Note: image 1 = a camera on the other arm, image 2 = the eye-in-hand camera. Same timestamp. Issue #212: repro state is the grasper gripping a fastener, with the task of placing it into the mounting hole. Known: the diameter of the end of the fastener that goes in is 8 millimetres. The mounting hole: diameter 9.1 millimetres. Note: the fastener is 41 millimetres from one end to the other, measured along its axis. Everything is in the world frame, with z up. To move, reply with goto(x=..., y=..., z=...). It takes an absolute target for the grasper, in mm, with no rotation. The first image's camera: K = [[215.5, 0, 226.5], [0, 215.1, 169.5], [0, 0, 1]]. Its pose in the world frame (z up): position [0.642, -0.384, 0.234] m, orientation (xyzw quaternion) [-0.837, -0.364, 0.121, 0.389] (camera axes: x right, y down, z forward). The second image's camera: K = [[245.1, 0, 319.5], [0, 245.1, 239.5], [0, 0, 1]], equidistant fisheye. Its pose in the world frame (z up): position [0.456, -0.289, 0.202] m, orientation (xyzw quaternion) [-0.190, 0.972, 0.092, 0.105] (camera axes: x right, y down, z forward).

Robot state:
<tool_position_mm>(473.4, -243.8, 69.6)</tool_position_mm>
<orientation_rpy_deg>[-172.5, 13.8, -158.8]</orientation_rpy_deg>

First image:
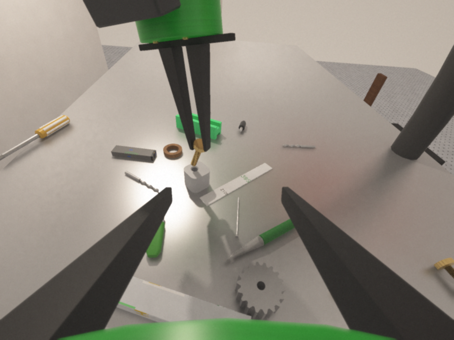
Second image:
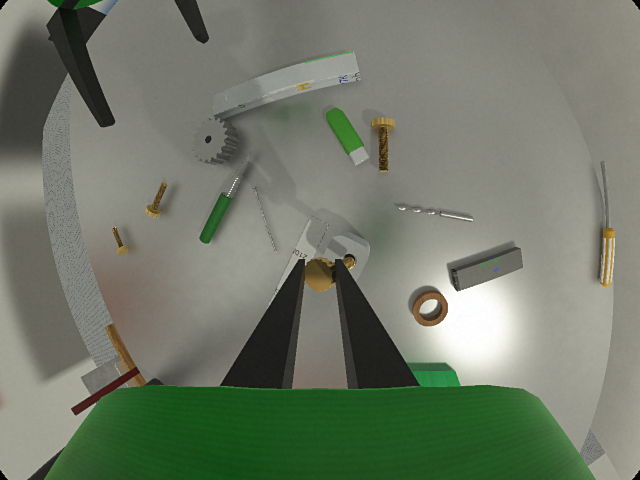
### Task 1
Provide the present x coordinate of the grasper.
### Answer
473.4

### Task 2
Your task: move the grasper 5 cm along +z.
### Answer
goto(x=473.4, y=-243.8, z=119.6)

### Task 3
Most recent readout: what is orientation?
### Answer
[-172.5, 13.8, -158.8]
